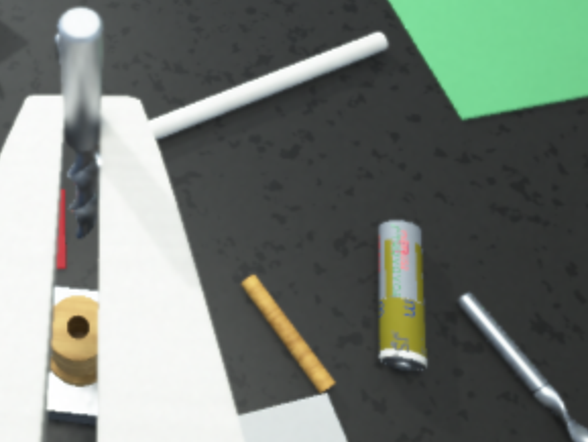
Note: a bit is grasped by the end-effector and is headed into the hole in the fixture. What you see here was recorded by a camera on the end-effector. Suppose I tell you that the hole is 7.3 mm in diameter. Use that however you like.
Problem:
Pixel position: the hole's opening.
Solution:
(78, 327)
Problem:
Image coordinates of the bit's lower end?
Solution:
(83, 226)
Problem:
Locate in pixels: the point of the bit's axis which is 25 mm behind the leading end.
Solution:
(83, 178)
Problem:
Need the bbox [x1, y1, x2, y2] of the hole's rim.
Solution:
[66, 315, 89, 339]
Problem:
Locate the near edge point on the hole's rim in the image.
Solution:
(78, 339)
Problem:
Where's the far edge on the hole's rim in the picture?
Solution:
(77, 315)
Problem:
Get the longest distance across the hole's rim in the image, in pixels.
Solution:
24
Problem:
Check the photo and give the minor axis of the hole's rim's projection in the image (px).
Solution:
23
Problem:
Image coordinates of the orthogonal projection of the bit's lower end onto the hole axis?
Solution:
(74, 235)
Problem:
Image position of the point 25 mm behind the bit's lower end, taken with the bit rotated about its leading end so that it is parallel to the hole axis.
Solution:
(83, 178)
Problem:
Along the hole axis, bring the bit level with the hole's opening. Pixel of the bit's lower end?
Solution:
(85, 319)
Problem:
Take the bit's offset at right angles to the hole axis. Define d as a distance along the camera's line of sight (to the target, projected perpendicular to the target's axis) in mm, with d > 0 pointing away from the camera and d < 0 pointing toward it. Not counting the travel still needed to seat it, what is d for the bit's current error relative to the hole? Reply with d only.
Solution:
2.3
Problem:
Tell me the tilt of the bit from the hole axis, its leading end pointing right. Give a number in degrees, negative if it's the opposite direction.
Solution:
0
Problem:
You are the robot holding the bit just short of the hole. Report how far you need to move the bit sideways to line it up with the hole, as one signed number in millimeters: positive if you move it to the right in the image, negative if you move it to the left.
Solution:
-2.3 mm
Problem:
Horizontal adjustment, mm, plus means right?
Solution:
-2.3 mm
